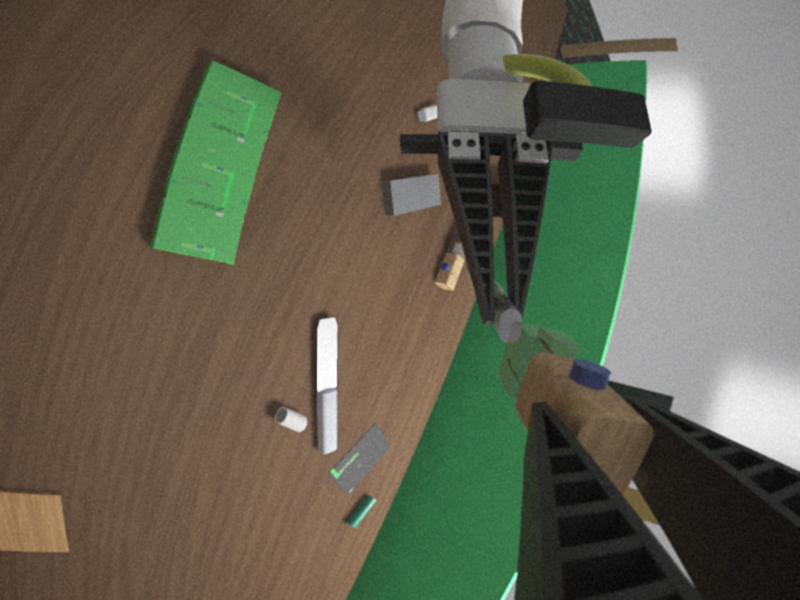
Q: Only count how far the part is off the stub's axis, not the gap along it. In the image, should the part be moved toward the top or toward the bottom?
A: Top

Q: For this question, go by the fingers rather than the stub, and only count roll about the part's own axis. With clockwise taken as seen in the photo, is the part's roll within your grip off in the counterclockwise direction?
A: No

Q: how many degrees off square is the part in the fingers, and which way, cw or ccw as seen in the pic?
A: 12.3° cw

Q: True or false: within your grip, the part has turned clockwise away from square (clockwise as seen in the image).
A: True

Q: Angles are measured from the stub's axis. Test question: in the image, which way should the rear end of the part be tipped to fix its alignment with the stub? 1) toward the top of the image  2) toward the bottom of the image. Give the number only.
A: 2

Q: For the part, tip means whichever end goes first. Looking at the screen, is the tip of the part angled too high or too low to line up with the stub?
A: Too low

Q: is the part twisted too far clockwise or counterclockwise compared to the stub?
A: clockwise

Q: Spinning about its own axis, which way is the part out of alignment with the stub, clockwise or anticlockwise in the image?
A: It's out clockwise.
